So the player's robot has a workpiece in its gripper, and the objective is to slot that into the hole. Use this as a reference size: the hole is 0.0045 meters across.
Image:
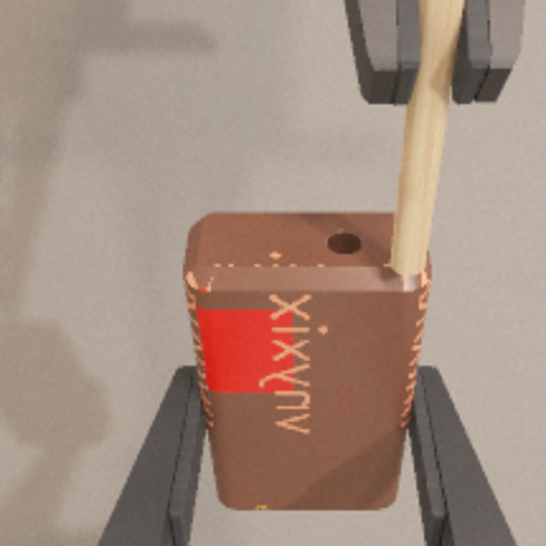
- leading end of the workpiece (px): (407, 264)
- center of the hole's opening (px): (344, 242)
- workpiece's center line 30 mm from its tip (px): (439, 10)
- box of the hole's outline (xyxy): [326, 231, 361, 253]
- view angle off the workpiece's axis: 51°
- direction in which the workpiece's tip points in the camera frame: [0.00, 0.66, 0.76]
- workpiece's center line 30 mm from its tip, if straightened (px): (439, 10)
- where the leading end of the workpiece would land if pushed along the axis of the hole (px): (405, 278)
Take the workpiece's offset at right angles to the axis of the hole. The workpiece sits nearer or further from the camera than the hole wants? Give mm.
Nearer, 6.3 mm.
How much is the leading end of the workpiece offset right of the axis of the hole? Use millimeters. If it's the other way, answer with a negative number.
8.1
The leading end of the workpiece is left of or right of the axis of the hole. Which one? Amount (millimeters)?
right, 8.1 mm
